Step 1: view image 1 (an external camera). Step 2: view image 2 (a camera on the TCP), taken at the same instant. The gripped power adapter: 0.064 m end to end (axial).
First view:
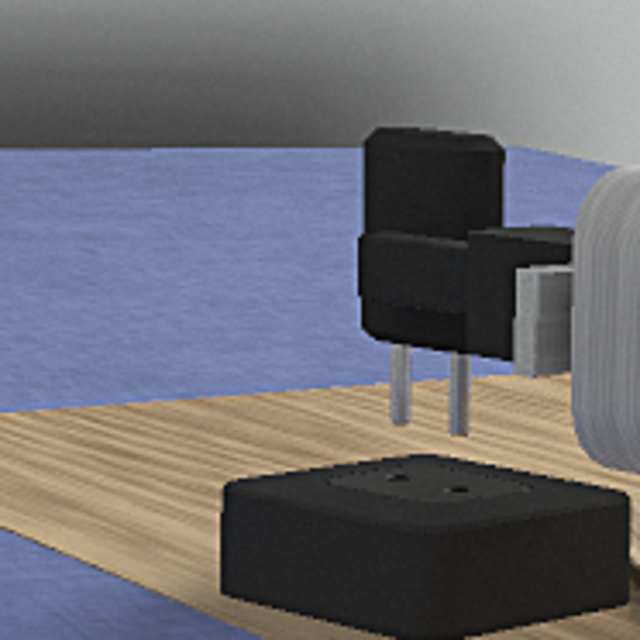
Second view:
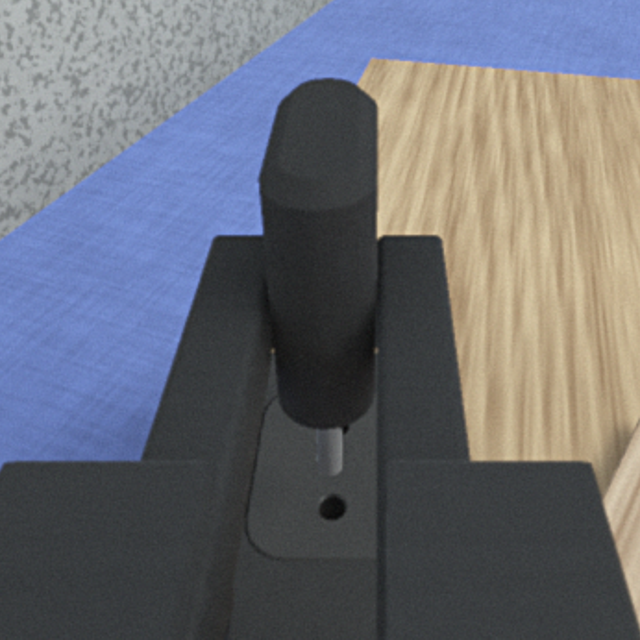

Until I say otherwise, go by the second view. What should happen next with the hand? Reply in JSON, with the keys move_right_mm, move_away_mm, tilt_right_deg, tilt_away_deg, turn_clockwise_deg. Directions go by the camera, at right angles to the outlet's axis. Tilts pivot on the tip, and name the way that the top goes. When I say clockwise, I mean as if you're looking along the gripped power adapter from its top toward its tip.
{"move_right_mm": 0.0, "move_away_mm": 0.2, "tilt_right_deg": 0, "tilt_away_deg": 0, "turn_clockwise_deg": 0}

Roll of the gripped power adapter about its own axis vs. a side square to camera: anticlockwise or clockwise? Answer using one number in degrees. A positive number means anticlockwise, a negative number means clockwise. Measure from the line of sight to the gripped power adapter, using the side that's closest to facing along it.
-5

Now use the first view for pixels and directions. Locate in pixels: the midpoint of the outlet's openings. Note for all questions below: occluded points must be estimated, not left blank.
[428, 483]

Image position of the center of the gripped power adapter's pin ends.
[429, 428]

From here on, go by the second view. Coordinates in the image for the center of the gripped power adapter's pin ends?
[333, 424]

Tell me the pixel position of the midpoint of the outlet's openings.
[334, 463]

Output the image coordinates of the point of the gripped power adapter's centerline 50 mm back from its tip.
[325, 204]

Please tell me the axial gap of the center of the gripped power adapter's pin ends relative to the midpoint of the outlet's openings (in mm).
12.0 mm

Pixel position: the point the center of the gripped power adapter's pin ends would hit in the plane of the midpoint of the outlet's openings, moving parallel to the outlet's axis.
[334, 464]

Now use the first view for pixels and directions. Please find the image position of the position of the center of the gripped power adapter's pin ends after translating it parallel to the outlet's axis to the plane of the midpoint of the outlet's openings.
[429, 483]

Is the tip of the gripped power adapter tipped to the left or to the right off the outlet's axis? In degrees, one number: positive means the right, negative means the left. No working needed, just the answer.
0

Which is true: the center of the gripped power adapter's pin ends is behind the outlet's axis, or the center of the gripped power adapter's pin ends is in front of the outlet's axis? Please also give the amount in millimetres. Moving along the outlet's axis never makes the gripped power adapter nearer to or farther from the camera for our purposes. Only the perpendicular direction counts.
In front, 0.2 mm
